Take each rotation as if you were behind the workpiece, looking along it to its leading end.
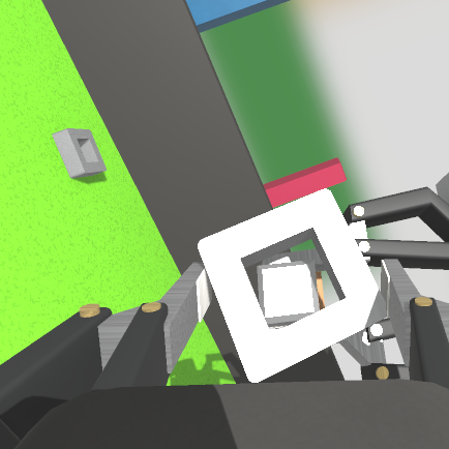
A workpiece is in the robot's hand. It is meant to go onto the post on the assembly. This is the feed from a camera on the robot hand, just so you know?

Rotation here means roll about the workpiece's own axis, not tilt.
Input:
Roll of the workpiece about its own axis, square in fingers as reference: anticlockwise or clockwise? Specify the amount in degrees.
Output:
Anticlockwise, 24 degrees
